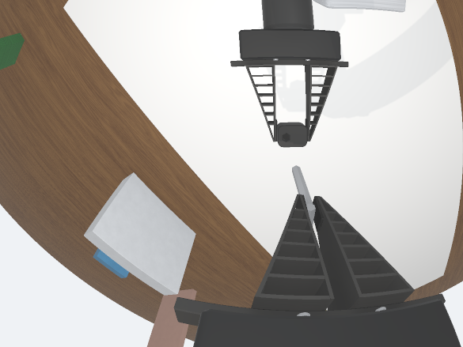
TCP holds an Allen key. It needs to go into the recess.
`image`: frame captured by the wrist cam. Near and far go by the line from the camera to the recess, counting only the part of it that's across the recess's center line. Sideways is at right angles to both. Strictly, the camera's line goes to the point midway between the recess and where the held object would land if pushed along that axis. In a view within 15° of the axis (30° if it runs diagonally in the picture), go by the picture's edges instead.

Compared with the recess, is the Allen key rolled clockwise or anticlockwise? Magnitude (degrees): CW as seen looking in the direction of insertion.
Can't tell exactly from this view: somewhere between 11° clockwise and 22° anticlockwise. I'd look again from closer, or from another side.
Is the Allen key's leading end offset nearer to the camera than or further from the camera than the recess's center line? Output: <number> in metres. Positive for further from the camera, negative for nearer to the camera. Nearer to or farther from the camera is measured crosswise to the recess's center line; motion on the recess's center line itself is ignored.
0.0145
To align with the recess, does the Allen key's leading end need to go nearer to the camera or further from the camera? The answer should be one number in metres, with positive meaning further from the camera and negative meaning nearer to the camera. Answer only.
-0.0145
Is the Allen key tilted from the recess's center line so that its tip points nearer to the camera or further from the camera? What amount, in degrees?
9° nearer
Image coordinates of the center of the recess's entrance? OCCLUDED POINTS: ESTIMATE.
(286, 137)
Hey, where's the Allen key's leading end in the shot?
(295, 169)
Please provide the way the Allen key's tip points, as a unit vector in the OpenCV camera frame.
[0.08, -0.46, 0.88]
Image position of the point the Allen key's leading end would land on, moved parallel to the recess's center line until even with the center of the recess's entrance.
(288, 150)
